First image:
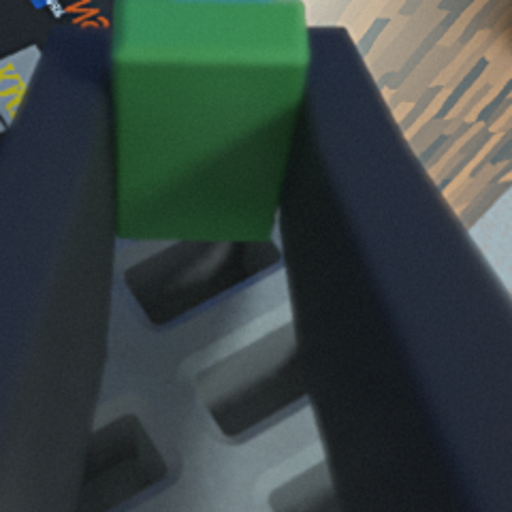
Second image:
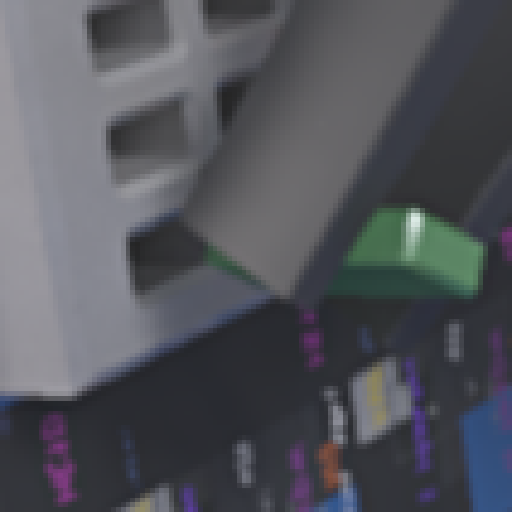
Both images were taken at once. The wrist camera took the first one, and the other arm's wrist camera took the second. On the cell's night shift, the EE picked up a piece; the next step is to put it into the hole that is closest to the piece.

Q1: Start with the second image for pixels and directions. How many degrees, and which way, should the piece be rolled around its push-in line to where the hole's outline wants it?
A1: 31° counterclockwise.
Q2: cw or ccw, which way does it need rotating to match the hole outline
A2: ccw
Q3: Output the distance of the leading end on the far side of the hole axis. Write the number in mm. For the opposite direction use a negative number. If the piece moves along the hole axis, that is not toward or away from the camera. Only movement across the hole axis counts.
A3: 1.3
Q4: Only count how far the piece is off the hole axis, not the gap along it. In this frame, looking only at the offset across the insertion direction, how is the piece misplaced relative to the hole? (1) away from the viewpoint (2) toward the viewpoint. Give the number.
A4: 1
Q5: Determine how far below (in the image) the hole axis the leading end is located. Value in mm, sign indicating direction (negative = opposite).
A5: 0.2
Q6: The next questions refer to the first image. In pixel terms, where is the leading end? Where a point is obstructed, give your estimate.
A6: (193, 215)
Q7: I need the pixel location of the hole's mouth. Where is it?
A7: (203, 259)
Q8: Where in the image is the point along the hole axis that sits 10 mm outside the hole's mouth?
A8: (206, 212)
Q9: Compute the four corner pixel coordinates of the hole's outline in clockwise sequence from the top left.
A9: (118, 266), (247, 198), (286, 251), (155, 323)
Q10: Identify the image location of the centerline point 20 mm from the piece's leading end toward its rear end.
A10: (203, 99)
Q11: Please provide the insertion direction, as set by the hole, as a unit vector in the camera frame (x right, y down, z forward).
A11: [-0.01, 0.54, 0.84]
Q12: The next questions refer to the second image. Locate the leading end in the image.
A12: (242, 253)
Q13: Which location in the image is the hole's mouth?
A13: (175, 251)
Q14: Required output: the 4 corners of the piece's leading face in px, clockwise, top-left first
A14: (212, 218), (278, 248), (271, 288), (205, 259)
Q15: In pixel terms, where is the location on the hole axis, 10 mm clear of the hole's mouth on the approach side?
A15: (238, 252)
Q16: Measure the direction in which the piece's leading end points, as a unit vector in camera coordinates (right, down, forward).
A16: [-0.76, -0.05, 0.65]
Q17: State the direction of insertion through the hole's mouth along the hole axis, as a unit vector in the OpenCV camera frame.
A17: [-0.77, -0.05, 0.63]
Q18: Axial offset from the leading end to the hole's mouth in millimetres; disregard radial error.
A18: 9.6 mm
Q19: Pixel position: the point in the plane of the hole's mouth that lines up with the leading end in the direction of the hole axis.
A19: (181, 253)
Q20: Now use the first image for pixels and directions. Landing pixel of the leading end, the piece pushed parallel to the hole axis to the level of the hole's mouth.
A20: (190, 260)
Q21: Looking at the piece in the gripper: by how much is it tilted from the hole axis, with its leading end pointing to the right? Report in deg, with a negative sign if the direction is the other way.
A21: -1
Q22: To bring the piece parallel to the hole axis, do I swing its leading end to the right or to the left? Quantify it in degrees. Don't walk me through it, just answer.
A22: 1° right
